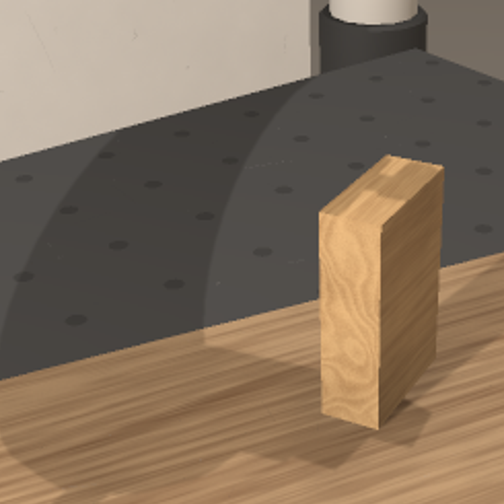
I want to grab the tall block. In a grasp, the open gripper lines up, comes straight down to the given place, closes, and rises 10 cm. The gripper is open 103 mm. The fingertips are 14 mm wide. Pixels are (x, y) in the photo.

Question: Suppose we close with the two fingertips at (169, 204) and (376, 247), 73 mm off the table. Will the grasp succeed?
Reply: No.
